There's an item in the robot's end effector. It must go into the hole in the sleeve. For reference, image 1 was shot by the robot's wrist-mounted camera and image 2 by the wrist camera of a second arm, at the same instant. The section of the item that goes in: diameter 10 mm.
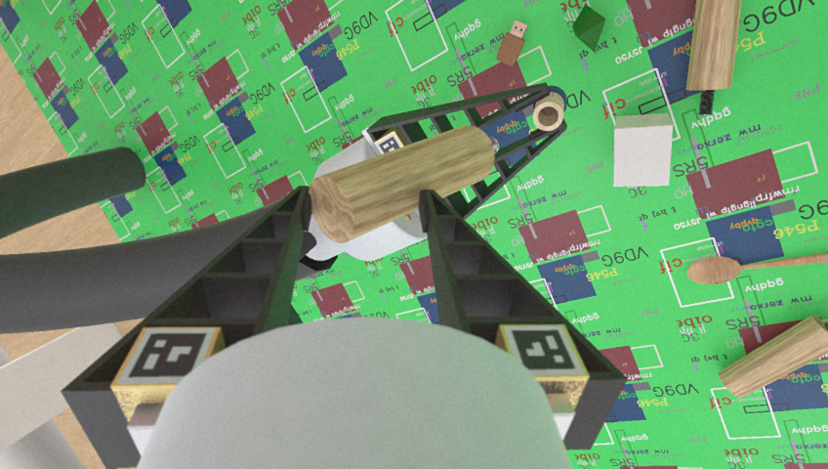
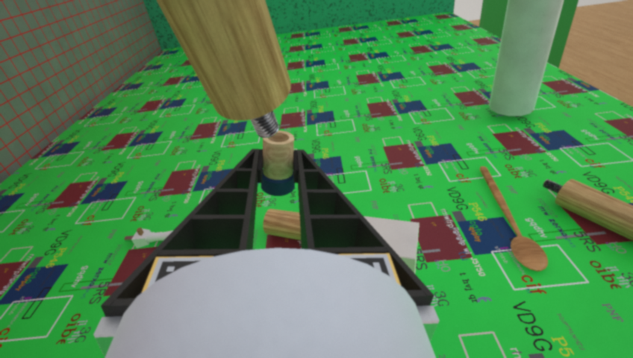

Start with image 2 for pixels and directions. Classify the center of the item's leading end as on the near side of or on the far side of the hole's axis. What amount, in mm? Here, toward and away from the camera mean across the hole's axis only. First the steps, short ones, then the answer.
Image 2: tip at (268, 130), hole at (278, 137)
Image 1: tip at (491, 145), hole at (548, 116)
Let g be the gap along the axis, d the offset away from image 2's camera, and s the offset to the right in image 2
s ≈ -4.8 mm
In image 2 it looks 2.9 mm out along the axis: 0.9 g + 0.44 d + 0.01 s = 2.9
In image 1 it looks -27.5 mm across the axis (right is positive): 0.82 d + 0.57 s = -27.5
Solving: g = 18.0 mm, d = -30.2 mm
So: near side, 30.2 mm

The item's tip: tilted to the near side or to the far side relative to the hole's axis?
far side
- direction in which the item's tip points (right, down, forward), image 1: [0.66, -0.36, 0.66]
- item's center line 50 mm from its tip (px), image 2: (219, 15)
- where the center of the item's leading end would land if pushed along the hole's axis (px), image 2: (268, 166)
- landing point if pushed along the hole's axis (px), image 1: (496, 134)
